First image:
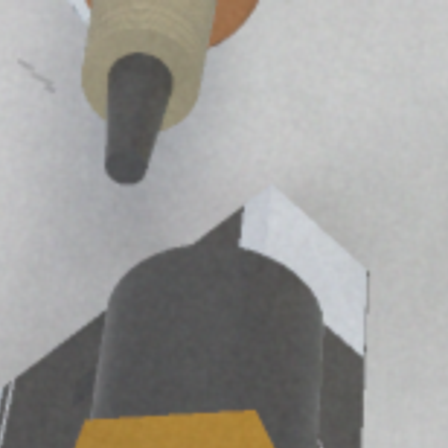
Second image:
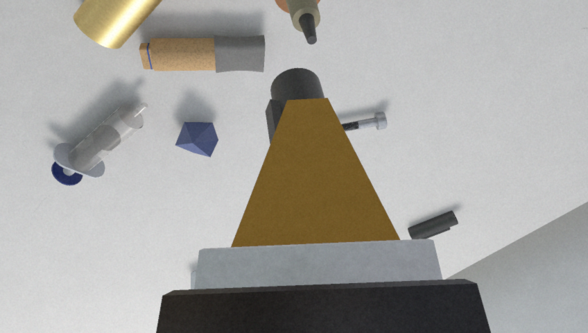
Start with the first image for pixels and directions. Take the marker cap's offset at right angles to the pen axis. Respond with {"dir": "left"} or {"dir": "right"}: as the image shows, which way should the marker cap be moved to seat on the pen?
{"dir": "left"}
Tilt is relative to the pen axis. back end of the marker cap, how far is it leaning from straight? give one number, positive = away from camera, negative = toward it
+4°
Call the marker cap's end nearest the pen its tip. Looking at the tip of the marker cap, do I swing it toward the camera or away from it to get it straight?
Away
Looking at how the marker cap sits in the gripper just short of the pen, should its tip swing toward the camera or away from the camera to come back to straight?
Its tip should swing 4° away from the camera.
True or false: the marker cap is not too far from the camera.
True
